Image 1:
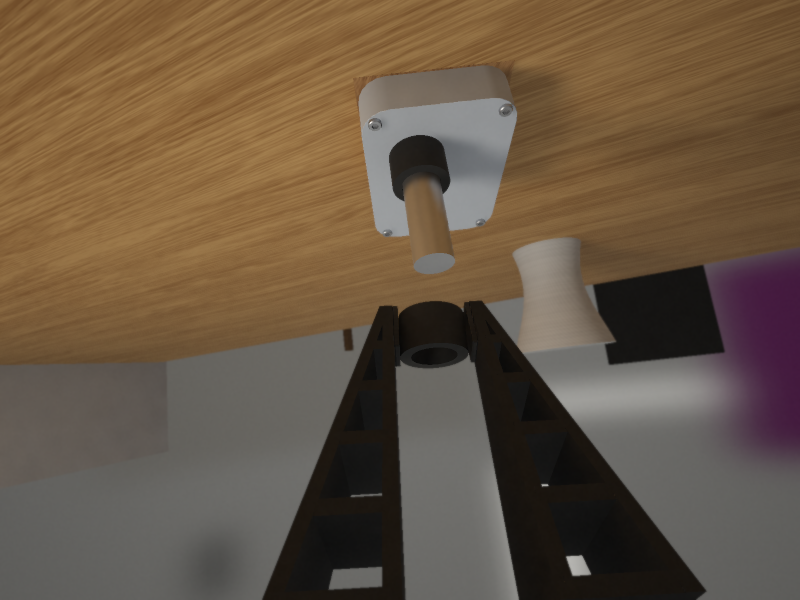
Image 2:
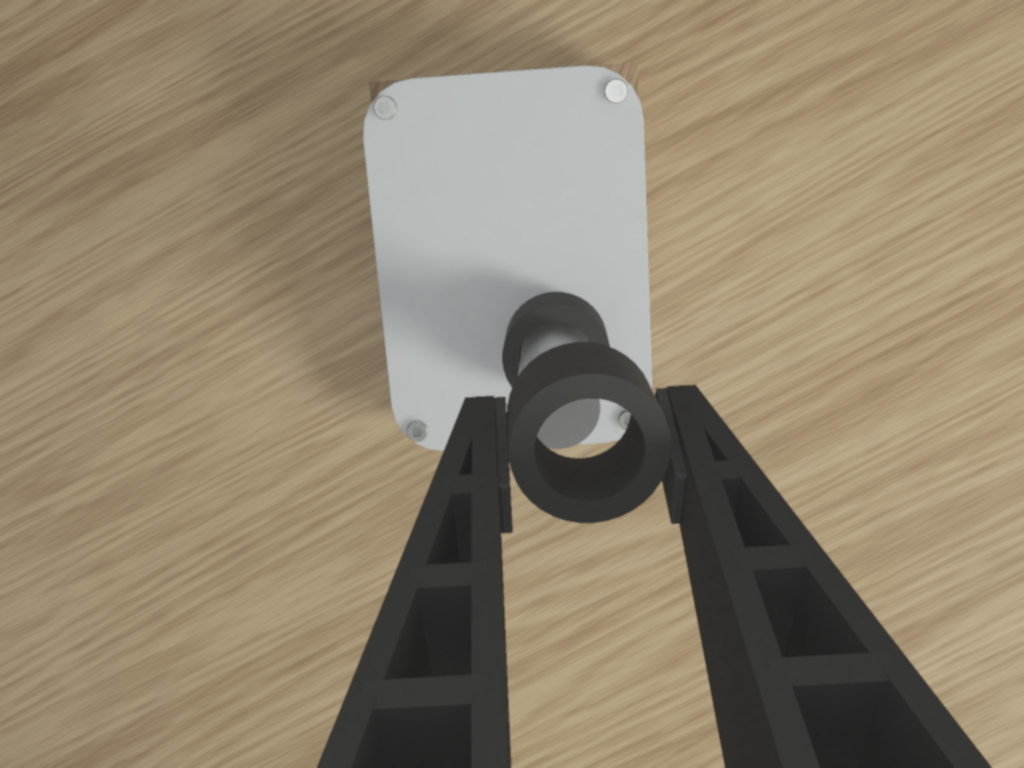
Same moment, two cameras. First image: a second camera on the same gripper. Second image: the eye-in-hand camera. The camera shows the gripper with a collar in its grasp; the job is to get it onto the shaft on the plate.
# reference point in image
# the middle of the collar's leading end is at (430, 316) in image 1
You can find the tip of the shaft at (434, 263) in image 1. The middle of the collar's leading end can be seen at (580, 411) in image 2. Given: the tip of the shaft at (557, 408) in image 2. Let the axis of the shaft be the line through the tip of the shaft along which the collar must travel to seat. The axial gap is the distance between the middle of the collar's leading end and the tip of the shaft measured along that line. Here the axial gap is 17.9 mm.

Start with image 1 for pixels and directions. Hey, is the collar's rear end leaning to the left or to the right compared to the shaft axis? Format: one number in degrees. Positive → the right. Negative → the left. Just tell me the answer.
-3

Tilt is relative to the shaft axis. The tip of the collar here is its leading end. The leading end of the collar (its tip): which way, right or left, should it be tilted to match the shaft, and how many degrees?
Left, 3°

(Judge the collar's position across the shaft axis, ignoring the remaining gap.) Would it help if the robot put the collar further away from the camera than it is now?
No

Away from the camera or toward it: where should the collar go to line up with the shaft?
Toward it

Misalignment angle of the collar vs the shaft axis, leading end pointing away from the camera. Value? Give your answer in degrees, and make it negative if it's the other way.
4

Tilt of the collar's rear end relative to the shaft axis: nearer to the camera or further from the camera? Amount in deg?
Nearer, 4°

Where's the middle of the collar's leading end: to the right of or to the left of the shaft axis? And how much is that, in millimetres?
Left, 4.2 mm

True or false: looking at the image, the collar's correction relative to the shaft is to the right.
True
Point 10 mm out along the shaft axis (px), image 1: (438, 288)
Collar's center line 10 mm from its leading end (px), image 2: (586, 436)
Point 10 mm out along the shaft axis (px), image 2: (557, 426)
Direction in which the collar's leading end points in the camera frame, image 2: [-0.02, -0.33, 0.94]
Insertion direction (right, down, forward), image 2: [0.04, -0.27, 0.96]
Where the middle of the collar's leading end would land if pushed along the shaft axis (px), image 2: (577, 380)
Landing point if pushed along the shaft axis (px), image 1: (423, 271)

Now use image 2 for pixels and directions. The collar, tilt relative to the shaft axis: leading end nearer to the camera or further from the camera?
Nearer

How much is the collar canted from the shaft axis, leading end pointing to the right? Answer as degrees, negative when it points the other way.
-3
